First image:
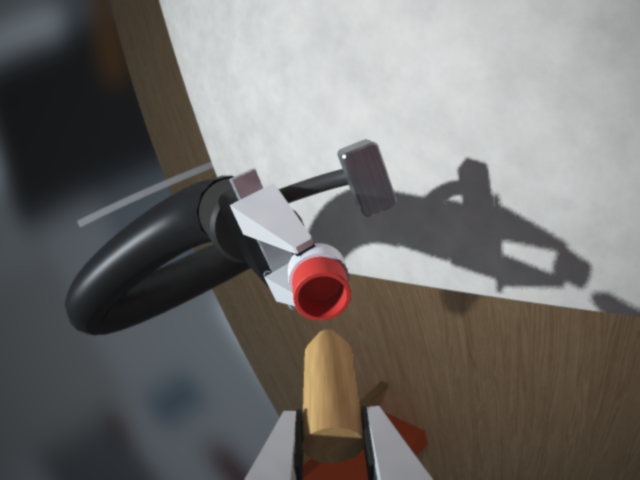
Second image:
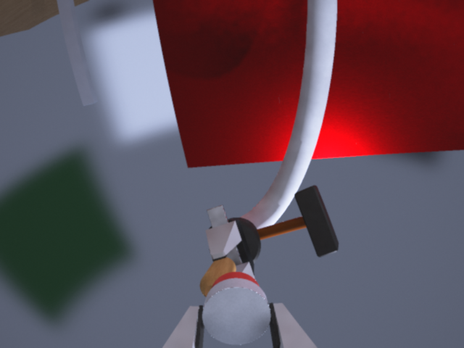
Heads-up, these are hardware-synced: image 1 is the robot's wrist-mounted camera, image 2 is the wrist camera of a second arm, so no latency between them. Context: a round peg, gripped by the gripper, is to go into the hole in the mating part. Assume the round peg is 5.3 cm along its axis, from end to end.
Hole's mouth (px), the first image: (322, 297)
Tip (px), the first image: (327, 337)
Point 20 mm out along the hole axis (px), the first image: (328, 327)
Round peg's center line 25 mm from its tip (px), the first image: (329, 380)
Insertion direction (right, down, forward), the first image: [-0.11, -0.40, 0.91]
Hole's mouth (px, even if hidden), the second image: (235, 294)
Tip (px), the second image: (212, 292)
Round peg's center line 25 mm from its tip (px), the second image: (218, 279)
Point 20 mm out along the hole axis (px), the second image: (235, 280)
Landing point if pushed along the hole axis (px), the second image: (211, 300)
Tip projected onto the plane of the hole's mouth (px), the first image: (324, 321)

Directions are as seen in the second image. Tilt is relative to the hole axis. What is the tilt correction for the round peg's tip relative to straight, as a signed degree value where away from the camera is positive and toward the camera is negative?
+3°

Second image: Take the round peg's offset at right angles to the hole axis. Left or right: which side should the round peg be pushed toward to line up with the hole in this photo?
right

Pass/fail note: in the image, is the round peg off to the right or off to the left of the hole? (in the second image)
Off to the left

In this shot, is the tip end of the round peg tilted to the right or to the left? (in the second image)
It's tilted to the left.

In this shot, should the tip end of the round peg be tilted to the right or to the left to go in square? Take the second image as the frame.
It should be tilted to the right.

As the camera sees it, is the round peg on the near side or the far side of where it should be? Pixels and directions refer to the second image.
the far side

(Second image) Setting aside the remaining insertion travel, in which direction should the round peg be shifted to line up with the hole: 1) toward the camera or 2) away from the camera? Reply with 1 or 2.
1
